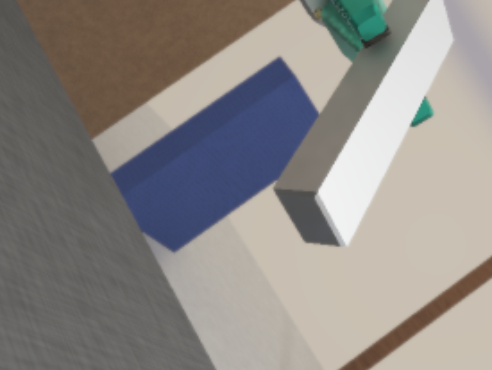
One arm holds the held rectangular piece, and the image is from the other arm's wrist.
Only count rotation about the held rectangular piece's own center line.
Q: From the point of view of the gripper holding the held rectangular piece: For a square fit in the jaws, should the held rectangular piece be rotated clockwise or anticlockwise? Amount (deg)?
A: clockwise, 11 degrees

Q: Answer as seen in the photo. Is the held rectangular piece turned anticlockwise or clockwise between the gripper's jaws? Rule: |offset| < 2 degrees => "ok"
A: clockwise
